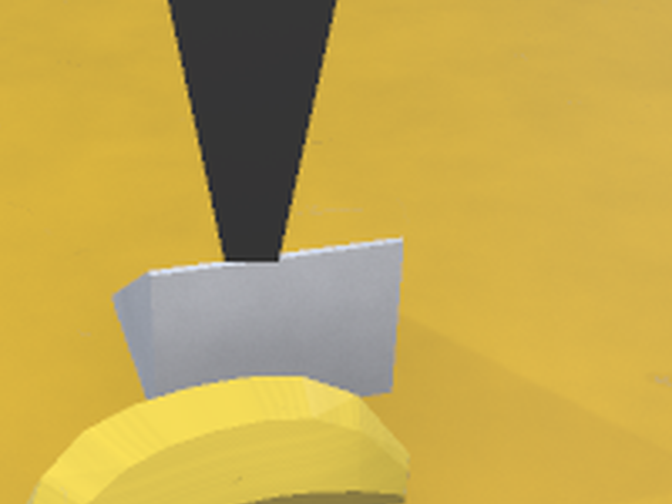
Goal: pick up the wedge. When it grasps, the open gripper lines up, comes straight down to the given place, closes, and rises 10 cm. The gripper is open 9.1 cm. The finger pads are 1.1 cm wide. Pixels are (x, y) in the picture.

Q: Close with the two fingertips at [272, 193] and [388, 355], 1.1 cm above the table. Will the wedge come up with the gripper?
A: No
